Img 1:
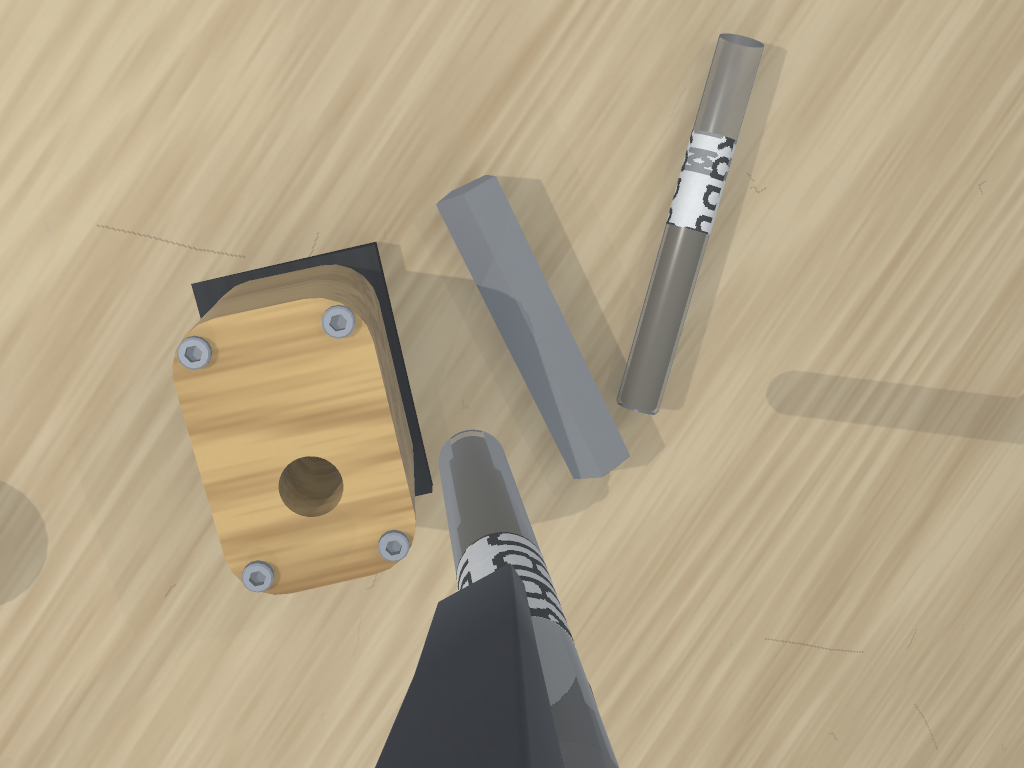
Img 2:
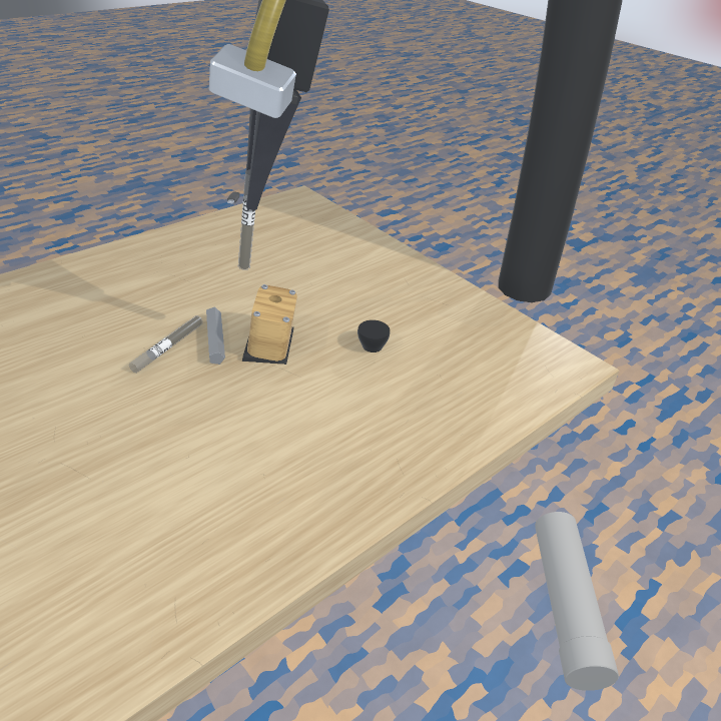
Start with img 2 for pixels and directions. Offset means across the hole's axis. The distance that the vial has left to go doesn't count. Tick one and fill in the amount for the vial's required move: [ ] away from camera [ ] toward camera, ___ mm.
Away from camera, 6.7 mm

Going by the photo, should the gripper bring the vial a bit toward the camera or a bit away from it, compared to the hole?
A bit away from the camera, 6.7 mm.

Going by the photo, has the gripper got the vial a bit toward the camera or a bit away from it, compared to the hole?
A bit toward the camera, 6.7 mm.

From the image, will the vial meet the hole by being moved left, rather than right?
No

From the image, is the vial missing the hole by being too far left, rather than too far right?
Yes
